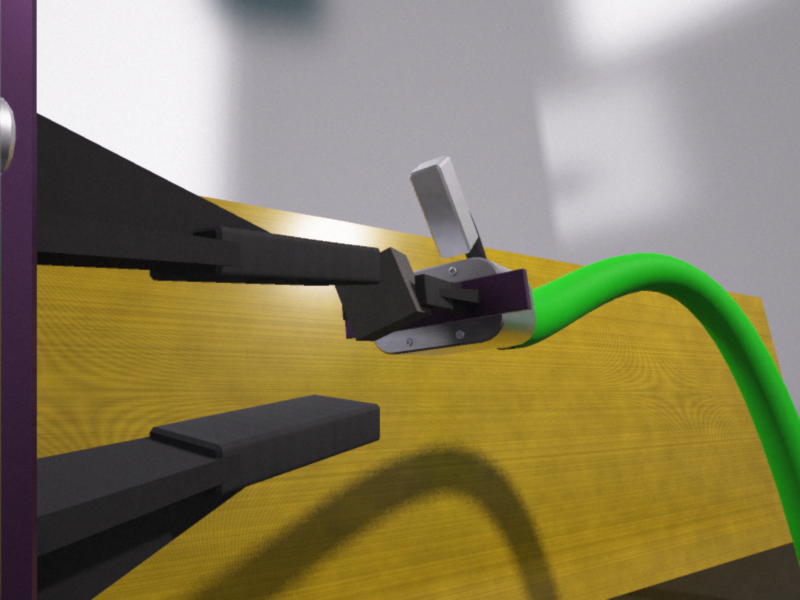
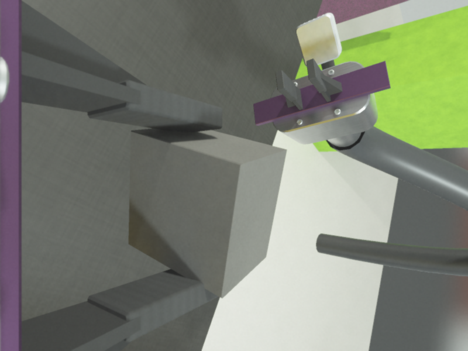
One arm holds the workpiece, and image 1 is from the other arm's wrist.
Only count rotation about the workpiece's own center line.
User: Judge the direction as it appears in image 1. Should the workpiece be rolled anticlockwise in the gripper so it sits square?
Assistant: No

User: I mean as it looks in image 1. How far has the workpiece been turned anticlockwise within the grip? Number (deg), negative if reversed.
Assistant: 16.4

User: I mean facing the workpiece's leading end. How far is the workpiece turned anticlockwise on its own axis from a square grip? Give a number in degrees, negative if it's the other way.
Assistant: 16.4

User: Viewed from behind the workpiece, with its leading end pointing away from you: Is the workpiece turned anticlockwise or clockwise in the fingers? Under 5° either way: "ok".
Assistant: Clockwise

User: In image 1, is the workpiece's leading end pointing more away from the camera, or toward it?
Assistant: Toward
